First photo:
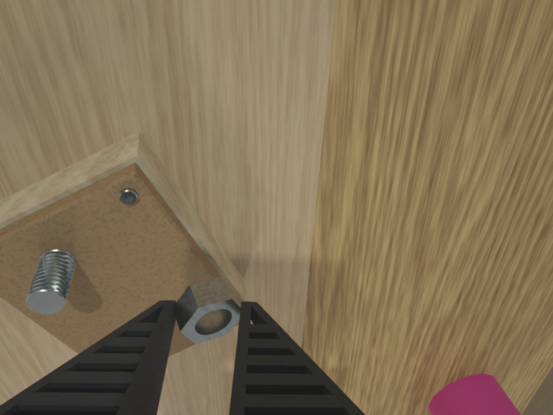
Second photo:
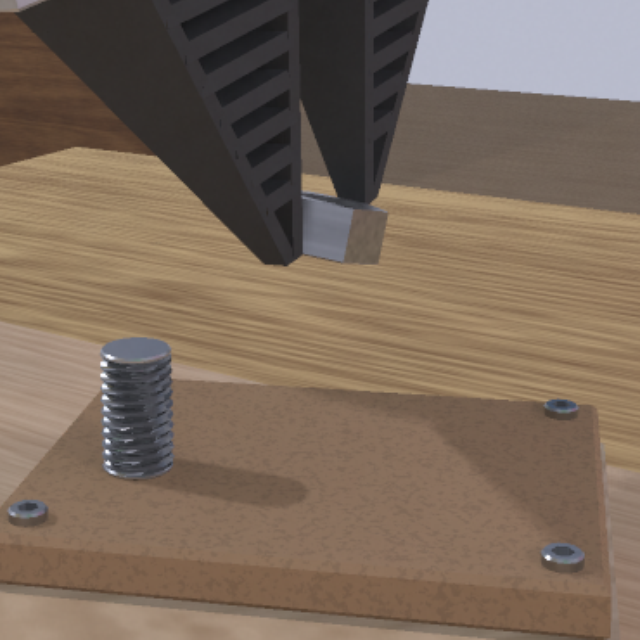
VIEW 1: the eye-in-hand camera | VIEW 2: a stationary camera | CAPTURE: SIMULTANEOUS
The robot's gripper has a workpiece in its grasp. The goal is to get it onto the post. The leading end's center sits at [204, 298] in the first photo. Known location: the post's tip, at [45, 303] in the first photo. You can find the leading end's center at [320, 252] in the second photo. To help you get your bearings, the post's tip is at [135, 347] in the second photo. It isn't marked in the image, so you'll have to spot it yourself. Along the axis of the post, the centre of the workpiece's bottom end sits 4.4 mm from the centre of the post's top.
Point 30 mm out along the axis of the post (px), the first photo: [13, 409]
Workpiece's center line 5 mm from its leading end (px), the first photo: [209, 312]
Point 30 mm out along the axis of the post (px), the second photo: [130, 130]
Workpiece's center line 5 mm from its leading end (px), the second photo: [326, 221]
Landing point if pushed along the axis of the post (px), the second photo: [320, 279]
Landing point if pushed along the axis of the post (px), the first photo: [203, 287]
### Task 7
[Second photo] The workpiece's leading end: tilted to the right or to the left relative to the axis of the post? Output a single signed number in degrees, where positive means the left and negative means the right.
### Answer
11.5
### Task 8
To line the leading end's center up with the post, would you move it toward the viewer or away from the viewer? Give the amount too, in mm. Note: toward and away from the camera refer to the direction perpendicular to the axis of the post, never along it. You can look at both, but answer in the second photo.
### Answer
32 mm toward
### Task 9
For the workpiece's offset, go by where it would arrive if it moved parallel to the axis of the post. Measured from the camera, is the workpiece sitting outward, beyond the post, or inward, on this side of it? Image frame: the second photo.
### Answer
Outward
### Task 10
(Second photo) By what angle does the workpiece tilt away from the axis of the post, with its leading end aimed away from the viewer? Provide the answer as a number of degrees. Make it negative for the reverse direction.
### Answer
-7.5
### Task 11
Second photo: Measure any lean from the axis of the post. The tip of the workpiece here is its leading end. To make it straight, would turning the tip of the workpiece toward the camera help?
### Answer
No
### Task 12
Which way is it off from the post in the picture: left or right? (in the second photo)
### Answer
Right
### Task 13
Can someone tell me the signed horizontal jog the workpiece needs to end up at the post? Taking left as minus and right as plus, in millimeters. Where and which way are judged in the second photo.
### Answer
-27 mm
